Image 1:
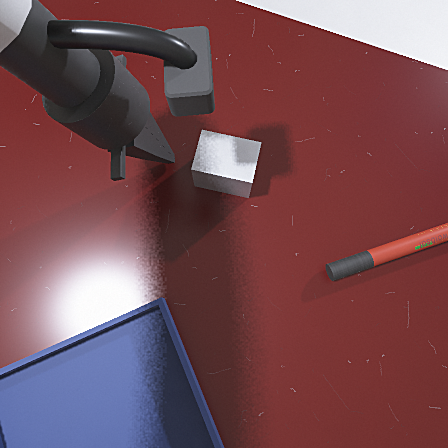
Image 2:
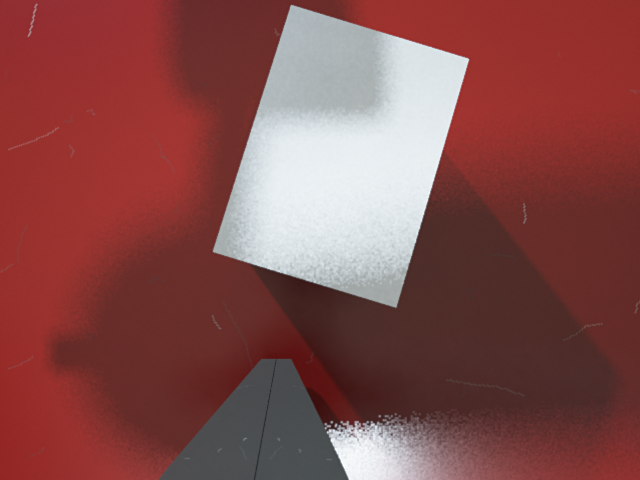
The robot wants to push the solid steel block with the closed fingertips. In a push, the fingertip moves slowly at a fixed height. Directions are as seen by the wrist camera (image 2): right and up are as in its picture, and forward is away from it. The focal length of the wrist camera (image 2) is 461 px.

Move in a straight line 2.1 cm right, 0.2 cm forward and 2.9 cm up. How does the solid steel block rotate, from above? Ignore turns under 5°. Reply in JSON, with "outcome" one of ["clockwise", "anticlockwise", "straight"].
{"outcome": "anticlockwise"}

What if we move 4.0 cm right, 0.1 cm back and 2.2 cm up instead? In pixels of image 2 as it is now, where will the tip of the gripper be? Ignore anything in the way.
[416, 291]

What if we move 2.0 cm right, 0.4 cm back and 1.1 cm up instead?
[346, 333]
